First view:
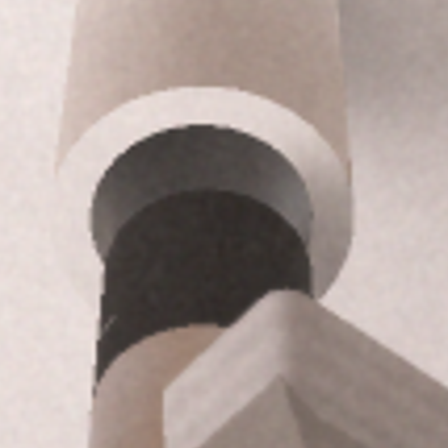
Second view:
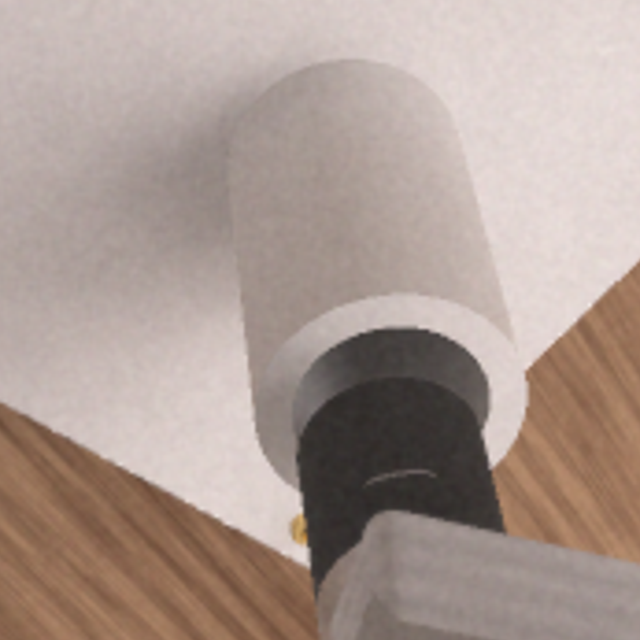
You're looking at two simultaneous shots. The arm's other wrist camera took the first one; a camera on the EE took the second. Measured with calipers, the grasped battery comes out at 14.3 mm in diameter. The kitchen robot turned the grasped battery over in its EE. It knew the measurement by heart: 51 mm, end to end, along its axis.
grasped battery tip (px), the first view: (207, 275)
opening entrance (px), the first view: (201, 222)
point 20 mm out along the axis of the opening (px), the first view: (197, 386)
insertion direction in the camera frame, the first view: [0.04, -0.62, 0.78]
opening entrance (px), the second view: (391, 409)
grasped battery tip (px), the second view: (389, 449)
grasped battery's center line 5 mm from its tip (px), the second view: (397, 492)
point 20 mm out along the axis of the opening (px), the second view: (424, 584)
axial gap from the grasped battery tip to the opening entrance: 5.6 mm
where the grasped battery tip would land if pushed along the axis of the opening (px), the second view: (381, 404)
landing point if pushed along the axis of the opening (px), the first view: (208, 233)
